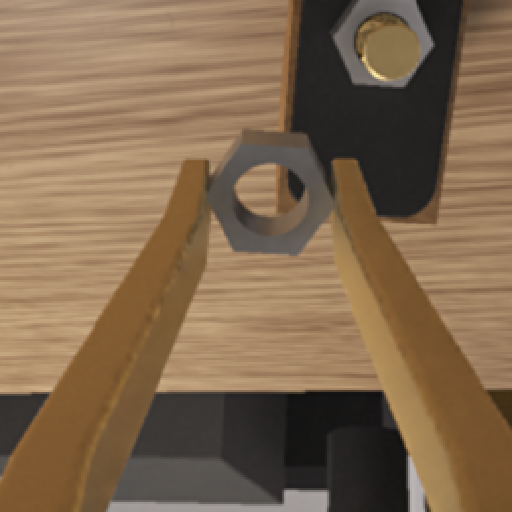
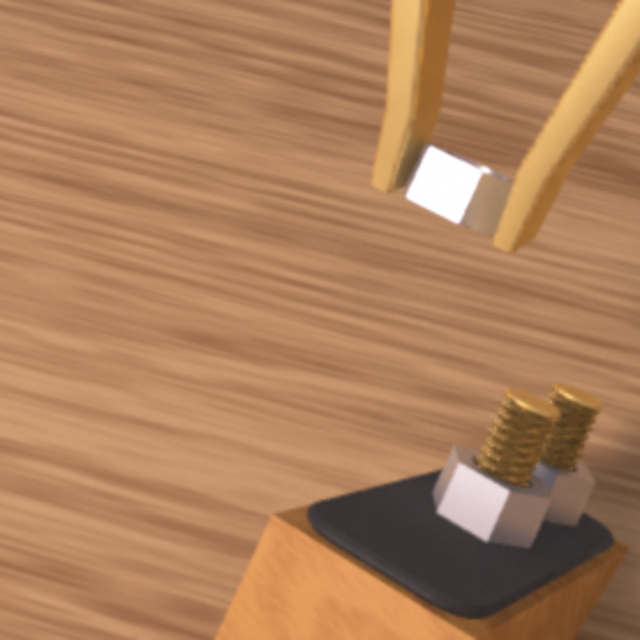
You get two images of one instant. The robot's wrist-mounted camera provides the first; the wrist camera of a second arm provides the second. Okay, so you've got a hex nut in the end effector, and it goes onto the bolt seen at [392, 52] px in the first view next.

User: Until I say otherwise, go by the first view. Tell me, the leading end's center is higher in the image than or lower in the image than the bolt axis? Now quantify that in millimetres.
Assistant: Lower, 19.2 mm

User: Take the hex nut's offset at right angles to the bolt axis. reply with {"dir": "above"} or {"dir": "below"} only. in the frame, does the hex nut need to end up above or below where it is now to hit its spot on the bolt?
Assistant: {"dir": "above"}

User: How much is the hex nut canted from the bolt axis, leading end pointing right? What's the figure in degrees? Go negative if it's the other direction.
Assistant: 0
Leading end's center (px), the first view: (270, 182)
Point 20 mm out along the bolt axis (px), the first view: (406, 69)
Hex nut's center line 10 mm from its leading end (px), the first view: (270, 200)
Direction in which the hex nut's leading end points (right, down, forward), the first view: [0.00, -0.31, 0.95]
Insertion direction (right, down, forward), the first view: [0.00, -0.31, 0.95]
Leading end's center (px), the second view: (452, 215)
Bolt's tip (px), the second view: (533, 400)
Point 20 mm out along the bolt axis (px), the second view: (576, 305)
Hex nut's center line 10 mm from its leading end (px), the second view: (474, 166)
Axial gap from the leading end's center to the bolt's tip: 27.1 mm
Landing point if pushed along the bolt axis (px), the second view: (390, 349)
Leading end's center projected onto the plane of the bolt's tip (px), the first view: (270, 143)

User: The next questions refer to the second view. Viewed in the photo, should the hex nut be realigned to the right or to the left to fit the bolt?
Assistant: Right

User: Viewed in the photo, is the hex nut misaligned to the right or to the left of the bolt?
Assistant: Left
